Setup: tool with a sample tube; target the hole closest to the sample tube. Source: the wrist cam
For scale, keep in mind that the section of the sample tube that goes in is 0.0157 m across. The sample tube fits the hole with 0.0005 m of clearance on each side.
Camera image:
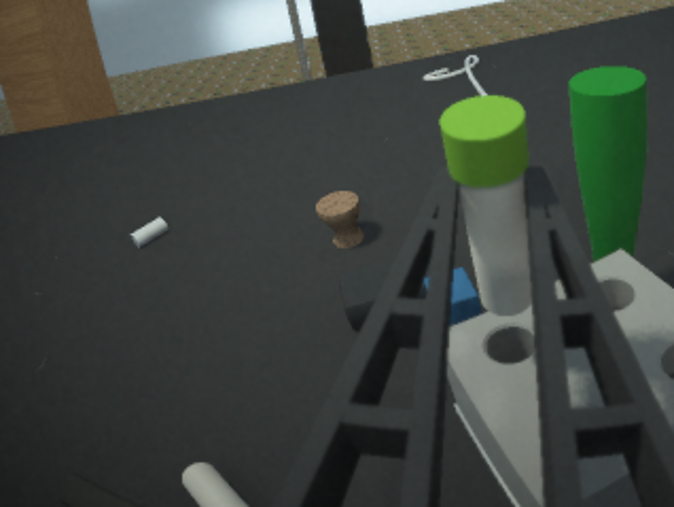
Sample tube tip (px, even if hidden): [508, 297]
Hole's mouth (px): [510, 343]
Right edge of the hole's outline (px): [536, 338]
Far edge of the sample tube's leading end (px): [504, 280]
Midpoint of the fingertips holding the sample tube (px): [491, 177]
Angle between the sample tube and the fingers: 92°
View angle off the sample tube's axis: 38°
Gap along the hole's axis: 24.7 mm
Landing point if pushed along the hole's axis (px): [516, 347]
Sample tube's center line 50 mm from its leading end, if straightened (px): [484, 154]
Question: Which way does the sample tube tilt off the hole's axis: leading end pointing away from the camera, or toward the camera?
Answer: Away
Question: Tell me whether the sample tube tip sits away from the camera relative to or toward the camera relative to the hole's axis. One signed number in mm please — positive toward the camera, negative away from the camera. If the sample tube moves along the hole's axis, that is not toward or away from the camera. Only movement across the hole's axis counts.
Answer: 2.3
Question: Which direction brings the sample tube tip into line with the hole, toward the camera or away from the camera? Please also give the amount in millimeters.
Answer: Away, 2.3 mm
